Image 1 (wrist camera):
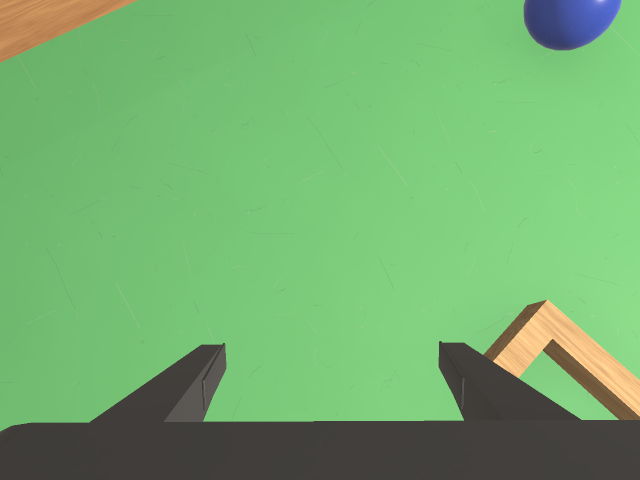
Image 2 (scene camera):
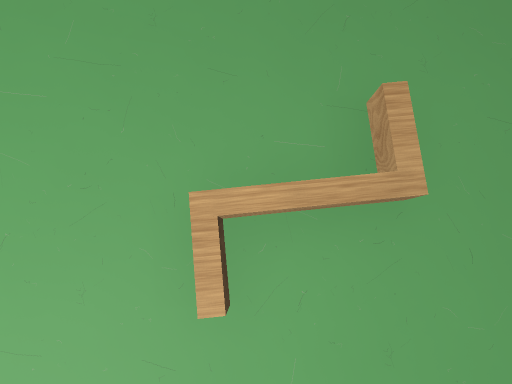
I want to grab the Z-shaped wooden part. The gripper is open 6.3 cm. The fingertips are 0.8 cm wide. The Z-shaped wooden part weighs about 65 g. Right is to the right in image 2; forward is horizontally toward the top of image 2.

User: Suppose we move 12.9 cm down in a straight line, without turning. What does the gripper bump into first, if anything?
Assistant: Nothing
